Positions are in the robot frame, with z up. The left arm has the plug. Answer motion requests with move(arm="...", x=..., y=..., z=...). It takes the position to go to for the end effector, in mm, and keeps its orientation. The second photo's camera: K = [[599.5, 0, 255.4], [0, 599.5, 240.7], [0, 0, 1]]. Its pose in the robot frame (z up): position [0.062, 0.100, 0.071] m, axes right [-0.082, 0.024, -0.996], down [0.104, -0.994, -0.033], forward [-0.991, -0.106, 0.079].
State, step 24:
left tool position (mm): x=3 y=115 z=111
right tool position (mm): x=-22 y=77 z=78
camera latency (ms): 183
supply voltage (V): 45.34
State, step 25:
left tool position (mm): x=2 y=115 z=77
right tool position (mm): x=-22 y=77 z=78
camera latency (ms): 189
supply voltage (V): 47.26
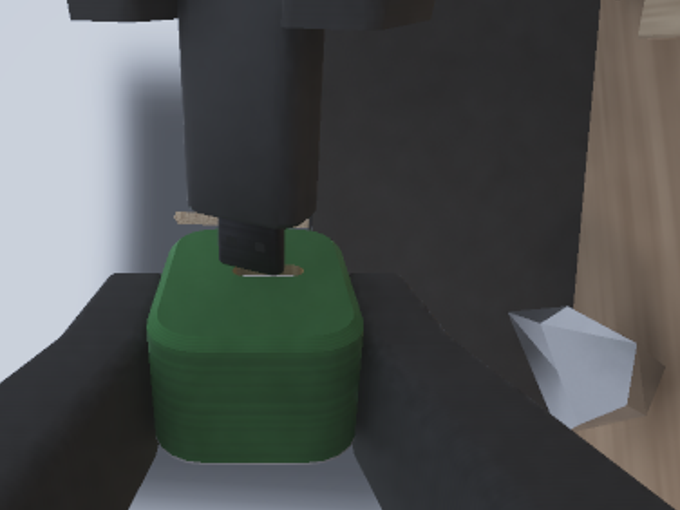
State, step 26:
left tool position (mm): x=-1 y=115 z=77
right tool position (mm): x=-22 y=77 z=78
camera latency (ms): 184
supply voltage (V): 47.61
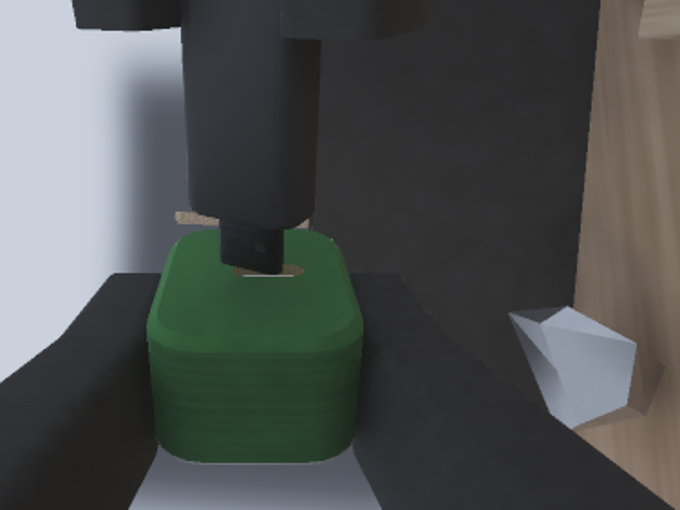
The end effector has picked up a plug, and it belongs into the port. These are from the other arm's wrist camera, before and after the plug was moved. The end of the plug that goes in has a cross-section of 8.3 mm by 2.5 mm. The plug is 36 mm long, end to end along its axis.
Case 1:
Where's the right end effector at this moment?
x=-22 y=77 z=78

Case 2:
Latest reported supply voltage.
47.61 V

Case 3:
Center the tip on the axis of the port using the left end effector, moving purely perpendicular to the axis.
move(arm="left", x=-4, y=116, z=75)

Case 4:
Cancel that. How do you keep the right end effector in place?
move(arm="right", x=-22, y=77, z=78)

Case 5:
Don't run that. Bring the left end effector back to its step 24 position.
move(arm="left", x=3, y=115, z=111)
